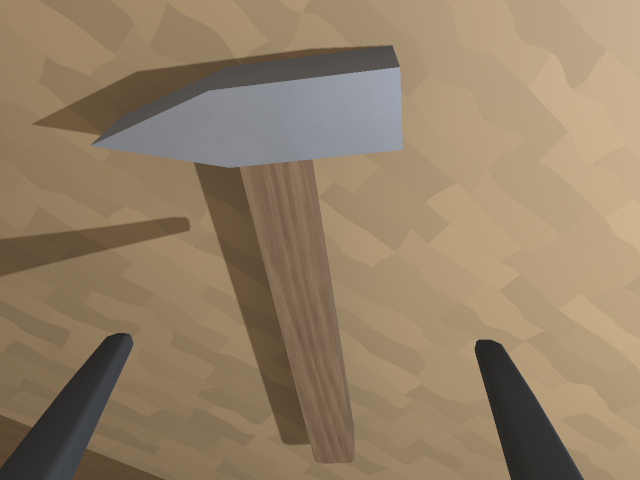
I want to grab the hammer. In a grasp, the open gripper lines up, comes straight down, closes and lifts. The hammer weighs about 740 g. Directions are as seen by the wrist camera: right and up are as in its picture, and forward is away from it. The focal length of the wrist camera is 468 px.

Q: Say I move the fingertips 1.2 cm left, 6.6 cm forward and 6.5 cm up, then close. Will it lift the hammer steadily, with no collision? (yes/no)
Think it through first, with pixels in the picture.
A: Open fingertips: (164, 158) and (396, 158)
Their height above the table: 0.7 cm
Way in: clear.
The fingers overlap it by 1.5 cm from their tips.
Width at the pads: 2.7 cm
Once gripped, the pads press on it about 5° from head-on.
Weight: about 740 g
Center of mass: (281, 144), 1.0 cm horizontally from the middle of where it's gripped
The pads can hold that.
Answer: yes

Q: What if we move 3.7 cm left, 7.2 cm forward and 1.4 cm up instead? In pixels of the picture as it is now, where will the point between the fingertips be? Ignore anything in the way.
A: (225, 275)

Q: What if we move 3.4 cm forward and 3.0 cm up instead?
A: (303, 241)

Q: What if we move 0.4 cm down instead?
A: (301, 354)

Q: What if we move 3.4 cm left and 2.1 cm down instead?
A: (186, 412)

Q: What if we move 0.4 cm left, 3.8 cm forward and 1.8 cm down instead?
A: (294, 368)

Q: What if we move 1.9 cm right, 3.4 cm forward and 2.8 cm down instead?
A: (356, 399)

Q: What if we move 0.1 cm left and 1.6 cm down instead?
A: (298, 395)

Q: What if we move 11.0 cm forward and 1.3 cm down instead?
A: (309, 320)
